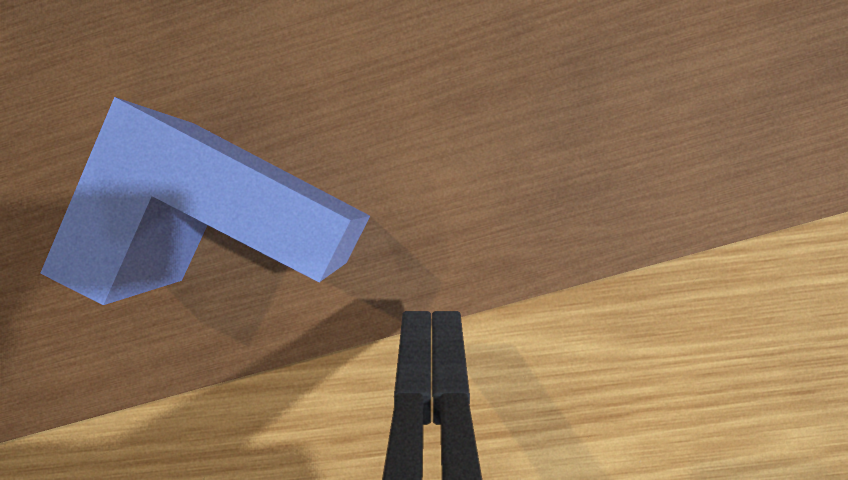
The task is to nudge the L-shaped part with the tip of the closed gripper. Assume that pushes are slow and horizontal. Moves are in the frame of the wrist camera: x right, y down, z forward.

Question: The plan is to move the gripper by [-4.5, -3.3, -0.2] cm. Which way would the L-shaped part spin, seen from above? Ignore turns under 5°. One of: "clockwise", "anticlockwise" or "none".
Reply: anticlockwise

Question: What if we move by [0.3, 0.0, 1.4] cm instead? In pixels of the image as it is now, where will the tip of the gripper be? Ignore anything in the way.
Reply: [440, 315]
